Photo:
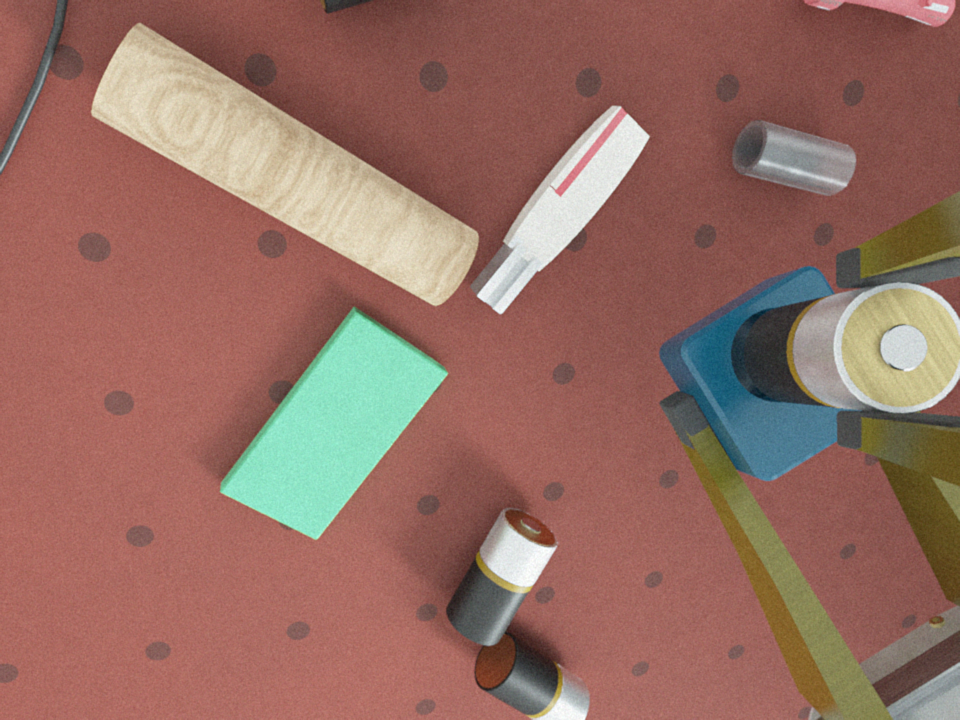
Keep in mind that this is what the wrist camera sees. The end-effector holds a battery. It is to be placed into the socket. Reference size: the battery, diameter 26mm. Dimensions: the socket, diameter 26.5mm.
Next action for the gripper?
It's lined up and straight, so slide it straight in.
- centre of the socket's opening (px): (778, 354)
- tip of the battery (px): (792, 354)
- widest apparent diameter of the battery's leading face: 98 px
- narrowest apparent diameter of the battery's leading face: 97 px
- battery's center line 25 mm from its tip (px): (838, 351)
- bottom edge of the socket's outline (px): (781, 402)
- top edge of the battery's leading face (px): (788, 305)
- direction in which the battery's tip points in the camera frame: [0.00, 0.02, 1.00]
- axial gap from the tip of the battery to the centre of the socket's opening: 8.8 mm
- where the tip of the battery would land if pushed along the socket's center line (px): (778, 354)
